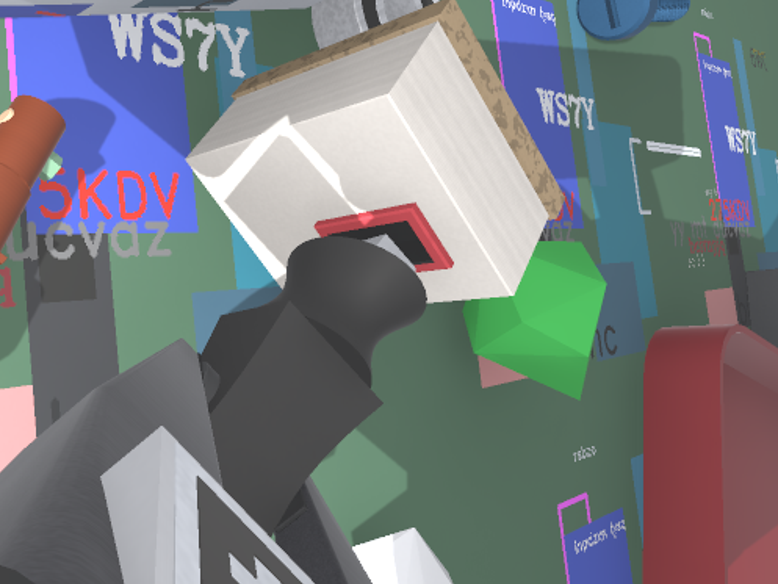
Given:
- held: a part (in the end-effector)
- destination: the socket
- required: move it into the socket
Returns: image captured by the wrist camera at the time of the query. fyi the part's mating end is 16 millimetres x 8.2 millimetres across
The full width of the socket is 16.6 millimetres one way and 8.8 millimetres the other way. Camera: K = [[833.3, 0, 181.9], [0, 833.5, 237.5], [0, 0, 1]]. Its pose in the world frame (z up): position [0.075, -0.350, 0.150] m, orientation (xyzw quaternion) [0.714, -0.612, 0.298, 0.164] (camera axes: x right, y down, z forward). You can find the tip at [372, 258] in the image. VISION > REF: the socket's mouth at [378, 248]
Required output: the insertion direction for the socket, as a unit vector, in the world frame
[0.80, -0.60, 0.00]

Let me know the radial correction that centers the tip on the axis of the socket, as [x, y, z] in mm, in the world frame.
[0.0, 0.0, 0.1]

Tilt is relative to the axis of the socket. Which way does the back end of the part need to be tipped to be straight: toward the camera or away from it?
The back end needs to be tipped toward the camera.

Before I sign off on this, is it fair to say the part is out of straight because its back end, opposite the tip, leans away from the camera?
Yes

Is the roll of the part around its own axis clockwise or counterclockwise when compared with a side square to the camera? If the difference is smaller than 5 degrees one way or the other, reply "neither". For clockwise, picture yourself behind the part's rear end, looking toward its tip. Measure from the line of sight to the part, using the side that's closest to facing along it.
Clockwise

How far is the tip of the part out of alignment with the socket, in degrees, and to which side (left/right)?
6 degrees, right

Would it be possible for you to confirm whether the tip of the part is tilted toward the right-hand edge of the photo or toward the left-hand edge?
It is tilted toward the right-hand edge.

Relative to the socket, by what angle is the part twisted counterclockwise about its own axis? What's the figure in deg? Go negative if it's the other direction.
12

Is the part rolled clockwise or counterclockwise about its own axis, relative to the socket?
Counterclockwise

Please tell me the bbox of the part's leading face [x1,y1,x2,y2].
[332, 233, 416, 280]

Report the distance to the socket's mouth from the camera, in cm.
14.8 cm

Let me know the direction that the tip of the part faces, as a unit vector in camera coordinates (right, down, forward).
[0.61, -0.67, 0.42]

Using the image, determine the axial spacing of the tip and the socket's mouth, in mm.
3 mm

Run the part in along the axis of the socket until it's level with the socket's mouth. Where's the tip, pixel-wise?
[378, 248]

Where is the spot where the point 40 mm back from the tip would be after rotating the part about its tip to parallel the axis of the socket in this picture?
[262, 444]
